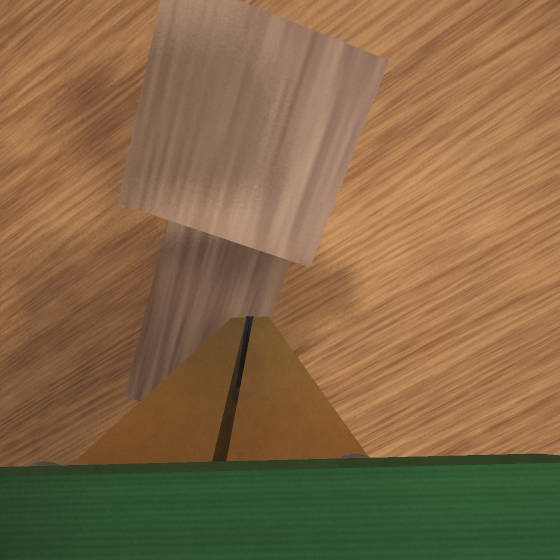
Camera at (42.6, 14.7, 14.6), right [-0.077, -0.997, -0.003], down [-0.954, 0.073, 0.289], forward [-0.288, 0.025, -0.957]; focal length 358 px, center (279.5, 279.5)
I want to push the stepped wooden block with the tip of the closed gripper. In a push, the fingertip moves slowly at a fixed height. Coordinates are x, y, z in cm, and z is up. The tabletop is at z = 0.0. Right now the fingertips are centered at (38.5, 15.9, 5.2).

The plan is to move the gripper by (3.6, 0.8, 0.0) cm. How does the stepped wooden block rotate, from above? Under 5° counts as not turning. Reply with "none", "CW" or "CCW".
none

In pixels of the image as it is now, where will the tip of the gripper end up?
(205, 197)

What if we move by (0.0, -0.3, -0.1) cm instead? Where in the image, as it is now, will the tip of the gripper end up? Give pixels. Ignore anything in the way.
(262, 323)

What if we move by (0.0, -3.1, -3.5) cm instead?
(339, 280)
